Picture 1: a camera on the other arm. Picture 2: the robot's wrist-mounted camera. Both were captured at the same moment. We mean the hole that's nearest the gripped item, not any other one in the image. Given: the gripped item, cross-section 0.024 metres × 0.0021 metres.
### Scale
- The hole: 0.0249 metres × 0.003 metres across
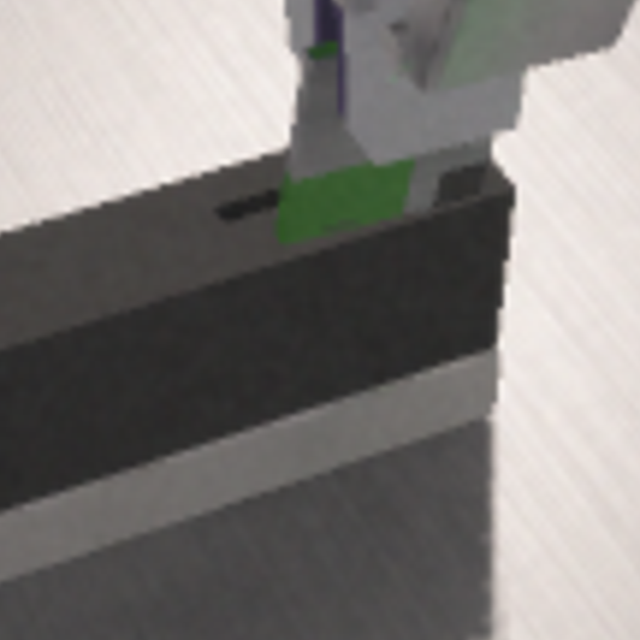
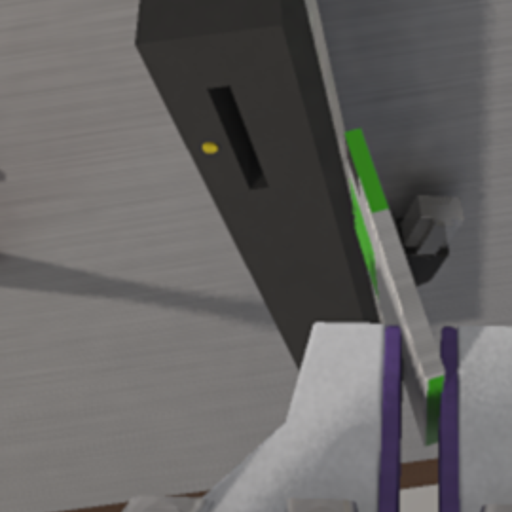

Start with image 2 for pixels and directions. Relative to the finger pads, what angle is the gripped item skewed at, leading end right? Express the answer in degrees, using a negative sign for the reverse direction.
-19
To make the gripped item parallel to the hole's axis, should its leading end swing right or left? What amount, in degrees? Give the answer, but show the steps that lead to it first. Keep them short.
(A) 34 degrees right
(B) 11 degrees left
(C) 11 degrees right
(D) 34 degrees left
Leading end at (357, 182)
30 mm back along its center line: (428, 397)
If it were straight, that would be at (379, 408)
The difference has a component of 48.7 px right
At about 8.87 px/mm, that's 48.7 / 8.87 = 5.5 mm
Its back end leans asin(5.5 / 30) = 11° that way, so its leading end points left
Answer: C
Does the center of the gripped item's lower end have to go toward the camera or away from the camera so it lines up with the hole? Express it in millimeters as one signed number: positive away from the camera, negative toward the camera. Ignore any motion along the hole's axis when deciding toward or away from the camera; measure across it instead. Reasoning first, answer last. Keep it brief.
Image 2: leading end at (357, 182), hole at (240, 142)
Image 1: leading end at (377, 214), hole at (313, 186)
Let g be the gap along the axis, d the offset away from image 2's camera, and s the offset to the right in image 2
s ≈ 15.6 mm
In image 2 it looks 5.3 mm out along the axis: 0.81 g + 0.58 d - 0.05 s = 5.3
In image 1 it looks 7.3 mm across the axis (right is positive): -0.95 d + 0.31 s = 7.3
Solving: g = 9.4 mm, d = -2.6 mm
Answer: 2.6
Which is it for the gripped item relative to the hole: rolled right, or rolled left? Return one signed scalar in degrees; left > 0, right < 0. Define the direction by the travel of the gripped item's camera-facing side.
-3
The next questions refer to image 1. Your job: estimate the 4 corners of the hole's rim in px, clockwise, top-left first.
(213, 207), (401, 150), (412, 166), (223, 223)
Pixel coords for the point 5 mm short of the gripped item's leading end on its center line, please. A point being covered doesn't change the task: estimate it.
(383, 187)
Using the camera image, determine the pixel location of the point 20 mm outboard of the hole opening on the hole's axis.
(318, 58)
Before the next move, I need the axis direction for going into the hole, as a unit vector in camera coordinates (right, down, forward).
[0.01, 0.72, 0.69]
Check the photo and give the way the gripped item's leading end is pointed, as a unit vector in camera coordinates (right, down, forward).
[-0.06, 0.59, 0.80]
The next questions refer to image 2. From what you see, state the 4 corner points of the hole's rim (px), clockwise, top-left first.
(206, 88), (229, 85), (269, 187), (249, 190)
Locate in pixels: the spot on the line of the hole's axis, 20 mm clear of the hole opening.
(240, 271)
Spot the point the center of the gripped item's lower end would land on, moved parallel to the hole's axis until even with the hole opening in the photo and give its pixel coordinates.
(352, 126)
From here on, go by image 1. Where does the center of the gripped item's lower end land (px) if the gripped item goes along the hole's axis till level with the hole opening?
(374, 272)
